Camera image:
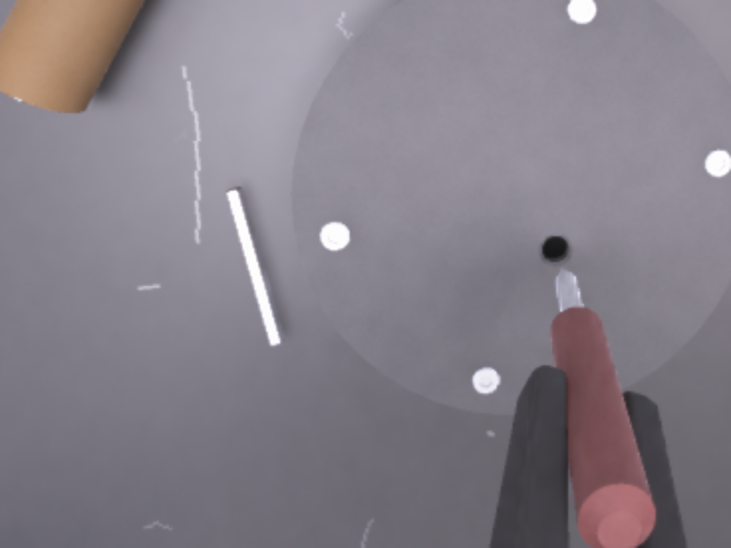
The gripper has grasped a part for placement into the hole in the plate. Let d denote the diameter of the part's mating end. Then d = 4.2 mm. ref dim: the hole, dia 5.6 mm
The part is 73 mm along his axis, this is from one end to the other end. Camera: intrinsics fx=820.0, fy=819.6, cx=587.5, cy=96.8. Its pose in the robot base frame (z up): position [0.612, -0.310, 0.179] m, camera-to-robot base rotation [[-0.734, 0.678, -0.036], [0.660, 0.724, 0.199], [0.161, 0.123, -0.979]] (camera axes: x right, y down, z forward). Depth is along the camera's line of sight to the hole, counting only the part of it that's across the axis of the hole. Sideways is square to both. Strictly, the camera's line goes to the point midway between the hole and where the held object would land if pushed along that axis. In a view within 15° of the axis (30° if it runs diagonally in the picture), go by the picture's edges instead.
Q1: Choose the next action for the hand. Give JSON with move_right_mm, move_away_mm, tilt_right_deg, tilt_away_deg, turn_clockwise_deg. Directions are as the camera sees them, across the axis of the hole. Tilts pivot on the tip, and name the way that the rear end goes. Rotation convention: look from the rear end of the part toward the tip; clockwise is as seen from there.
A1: {"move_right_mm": 0.1, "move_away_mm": -2.3, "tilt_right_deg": 4, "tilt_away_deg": -3, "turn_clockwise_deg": 0}
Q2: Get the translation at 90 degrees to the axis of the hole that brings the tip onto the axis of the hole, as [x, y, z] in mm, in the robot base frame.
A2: [-0.9, -2.1, 0.0]
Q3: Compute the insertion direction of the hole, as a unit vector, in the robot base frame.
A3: [0.00, 0.00, -1.00]
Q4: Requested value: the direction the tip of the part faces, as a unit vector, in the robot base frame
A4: [-0.08, -0.03, -1.00]
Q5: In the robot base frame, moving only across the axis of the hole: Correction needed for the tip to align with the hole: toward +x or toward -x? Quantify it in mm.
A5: 0.9 mm -x
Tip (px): (563, 269)
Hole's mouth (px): (555, 250)
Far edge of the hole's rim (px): (560, 262)
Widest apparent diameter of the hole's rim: 28 px
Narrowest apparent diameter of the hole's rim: 26 px
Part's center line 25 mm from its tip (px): (575, 328)
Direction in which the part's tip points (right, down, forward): [-0.12, -0.20, 0.97]
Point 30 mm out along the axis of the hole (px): (577, 304)
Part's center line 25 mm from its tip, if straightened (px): (582, 317)
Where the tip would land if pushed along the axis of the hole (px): (559, 260)
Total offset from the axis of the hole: 2.3 mm
